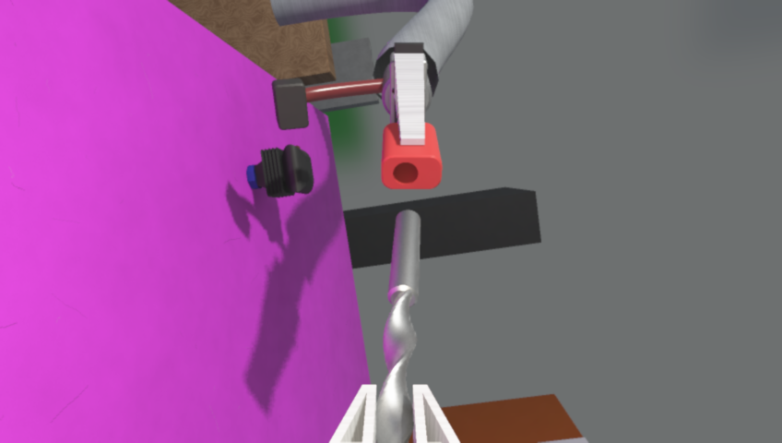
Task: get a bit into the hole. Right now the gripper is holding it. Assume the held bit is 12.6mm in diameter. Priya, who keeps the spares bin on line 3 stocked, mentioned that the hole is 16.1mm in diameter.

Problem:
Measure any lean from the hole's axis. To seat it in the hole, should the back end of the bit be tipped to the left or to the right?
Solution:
right
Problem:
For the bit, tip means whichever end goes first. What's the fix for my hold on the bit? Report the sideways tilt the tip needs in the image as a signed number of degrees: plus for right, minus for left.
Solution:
-4°
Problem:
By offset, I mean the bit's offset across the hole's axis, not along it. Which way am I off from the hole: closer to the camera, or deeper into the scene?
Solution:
Closer to the camera.
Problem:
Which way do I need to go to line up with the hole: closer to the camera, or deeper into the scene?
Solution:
Deeper into the scene.
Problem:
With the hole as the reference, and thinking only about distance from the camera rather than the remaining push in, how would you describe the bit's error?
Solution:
Closer to the camera than the target
